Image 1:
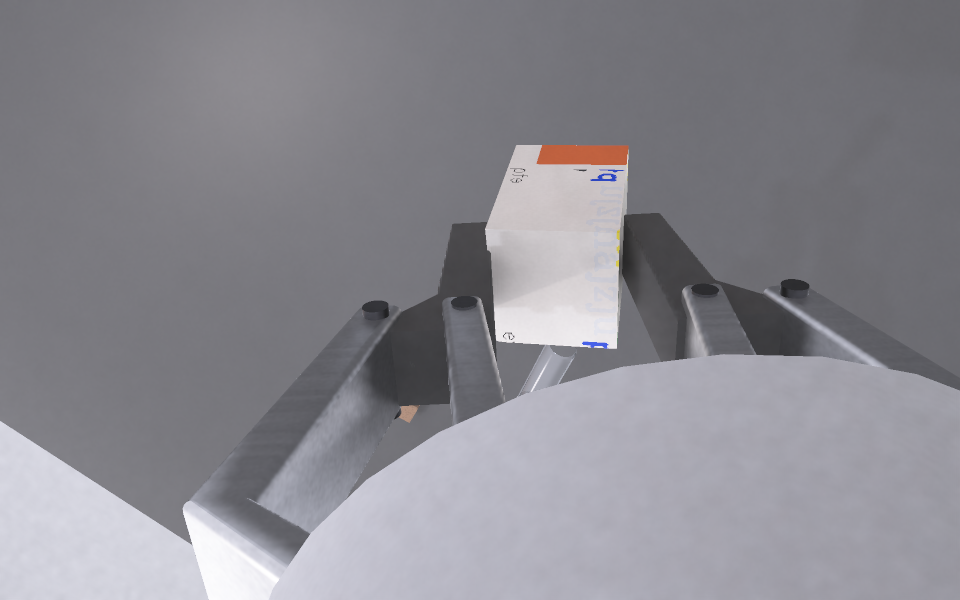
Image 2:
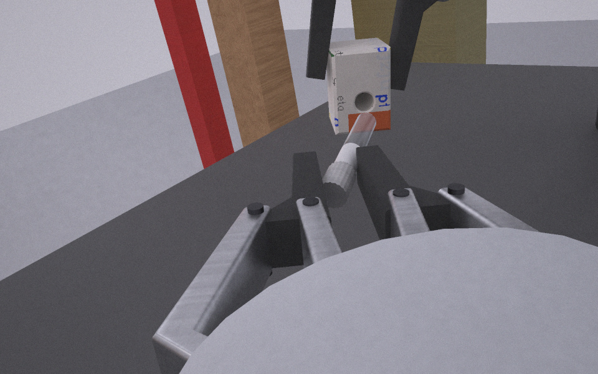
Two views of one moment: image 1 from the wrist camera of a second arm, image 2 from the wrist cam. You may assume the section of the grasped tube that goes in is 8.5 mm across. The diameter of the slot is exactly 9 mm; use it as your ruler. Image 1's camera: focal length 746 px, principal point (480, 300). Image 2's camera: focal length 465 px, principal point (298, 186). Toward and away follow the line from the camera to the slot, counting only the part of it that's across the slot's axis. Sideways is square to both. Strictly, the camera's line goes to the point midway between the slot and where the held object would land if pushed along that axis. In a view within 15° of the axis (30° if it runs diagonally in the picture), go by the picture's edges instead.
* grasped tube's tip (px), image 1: (562, 345)
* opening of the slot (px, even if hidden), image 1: (570, 286)
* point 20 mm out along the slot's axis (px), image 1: (572, 348)
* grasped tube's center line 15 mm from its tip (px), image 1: (544, 377)
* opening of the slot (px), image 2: (364, 102)
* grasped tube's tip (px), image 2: (366, 120)
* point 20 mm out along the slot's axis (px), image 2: (372, 114)
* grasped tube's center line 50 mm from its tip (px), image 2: (337, 183)
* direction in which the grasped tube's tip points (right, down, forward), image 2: [0.32, -0.54, 0.78]
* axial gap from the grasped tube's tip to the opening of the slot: 2.09 cm
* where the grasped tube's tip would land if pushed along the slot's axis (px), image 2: (358, 107)
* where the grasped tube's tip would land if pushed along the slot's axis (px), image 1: (560, 281)

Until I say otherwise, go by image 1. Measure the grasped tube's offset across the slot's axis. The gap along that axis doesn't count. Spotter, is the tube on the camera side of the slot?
No

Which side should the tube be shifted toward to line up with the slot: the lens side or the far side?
the lens side

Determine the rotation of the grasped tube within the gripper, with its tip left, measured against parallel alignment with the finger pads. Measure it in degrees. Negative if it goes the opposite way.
-22

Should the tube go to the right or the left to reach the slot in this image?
The right

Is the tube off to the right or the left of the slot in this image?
The left

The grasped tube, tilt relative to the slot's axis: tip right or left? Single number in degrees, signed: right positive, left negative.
21

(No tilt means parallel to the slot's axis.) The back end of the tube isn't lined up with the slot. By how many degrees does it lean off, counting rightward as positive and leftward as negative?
-21°

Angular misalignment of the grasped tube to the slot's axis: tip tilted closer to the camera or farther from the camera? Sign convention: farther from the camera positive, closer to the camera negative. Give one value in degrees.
-10

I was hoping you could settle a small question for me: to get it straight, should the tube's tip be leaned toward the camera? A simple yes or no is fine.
No

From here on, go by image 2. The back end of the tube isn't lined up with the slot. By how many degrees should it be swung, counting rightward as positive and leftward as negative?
+23°
